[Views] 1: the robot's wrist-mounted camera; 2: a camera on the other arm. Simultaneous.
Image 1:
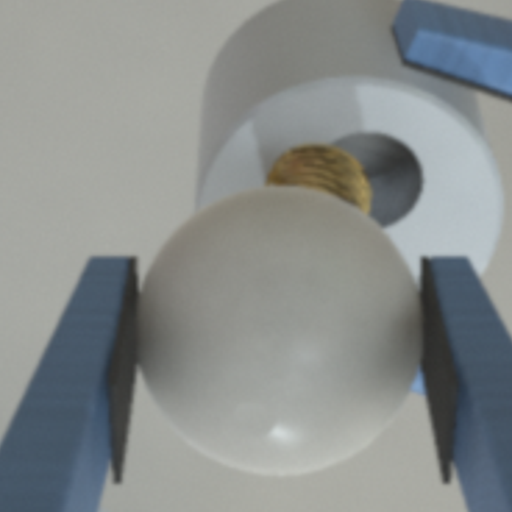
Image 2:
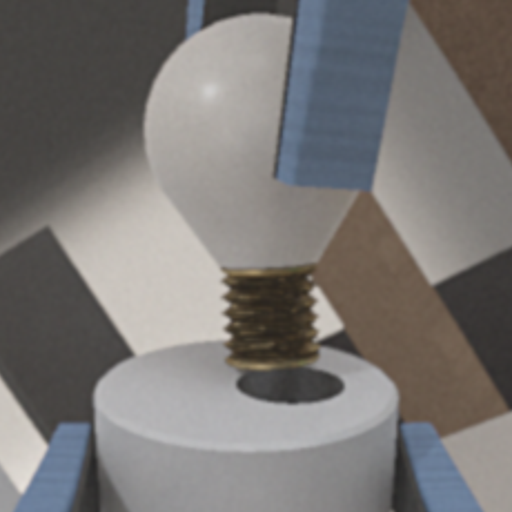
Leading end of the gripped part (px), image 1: (319, 187)
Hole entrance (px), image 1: (366, 182)
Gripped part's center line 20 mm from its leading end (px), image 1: (296, 270)
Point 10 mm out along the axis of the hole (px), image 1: (371, 222)
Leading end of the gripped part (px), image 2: (272, 361)
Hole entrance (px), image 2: (290, 384)
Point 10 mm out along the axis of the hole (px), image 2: (291, 314)
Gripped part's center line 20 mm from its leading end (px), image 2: (265, 219)
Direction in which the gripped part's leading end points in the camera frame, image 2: [0.06, 0.98, 0.17]
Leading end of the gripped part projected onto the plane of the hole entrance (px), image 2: (272, 370)
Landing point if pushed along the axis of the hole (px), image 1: (318, 182)
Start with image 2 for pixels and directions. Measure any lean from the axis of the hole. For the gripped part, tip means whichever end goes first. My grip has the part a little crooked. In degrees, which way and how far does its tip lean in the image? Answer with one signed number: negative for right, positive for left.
-4°
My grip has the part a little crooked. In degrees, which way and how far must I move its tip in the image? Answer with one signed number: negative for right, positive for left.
4°
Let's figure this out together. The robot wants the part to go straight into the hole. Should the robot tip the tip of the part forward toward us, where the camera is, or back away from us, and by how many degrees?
Back away from us, 9 degrees.
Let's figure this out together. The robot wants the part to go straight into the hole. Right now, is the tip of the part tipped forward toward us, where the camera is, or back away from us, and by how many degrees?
Forward toward us, 9 degrees.
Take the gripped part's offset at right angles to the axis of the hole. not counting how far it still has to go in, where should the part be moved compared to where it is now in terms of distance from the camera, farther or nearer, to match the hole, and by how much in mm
nearer, 5.7 mm
